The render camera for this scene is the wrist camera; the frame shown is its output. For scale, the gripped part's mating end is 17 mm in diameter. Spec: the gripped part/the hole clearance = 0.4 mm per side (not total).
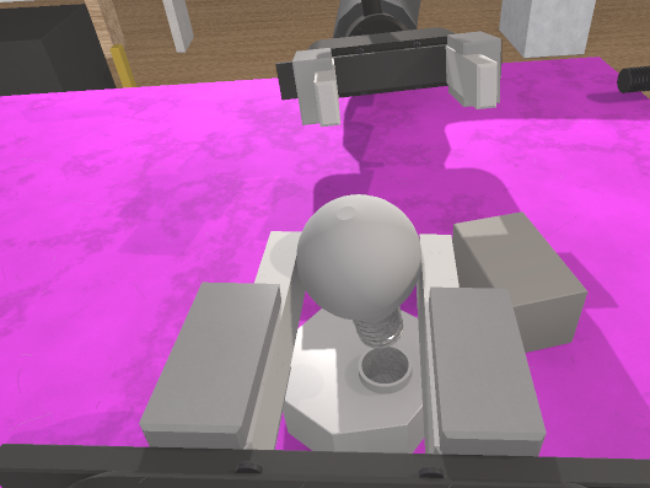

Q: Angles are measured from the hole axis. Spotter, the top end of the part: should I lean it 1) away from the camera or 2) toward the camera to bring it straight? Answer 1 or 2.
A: 1
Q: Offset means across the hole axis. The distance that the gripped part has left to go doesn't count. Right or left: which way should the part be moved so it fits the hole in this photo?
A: right
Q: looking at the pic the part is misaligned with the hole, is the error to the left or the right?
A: to the left
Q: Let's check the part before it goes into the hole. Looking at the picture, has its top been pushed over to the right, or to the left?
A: Left
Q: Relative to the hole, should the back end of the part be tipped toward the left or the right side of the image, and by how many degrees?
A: Toward the right side, 8 degrees
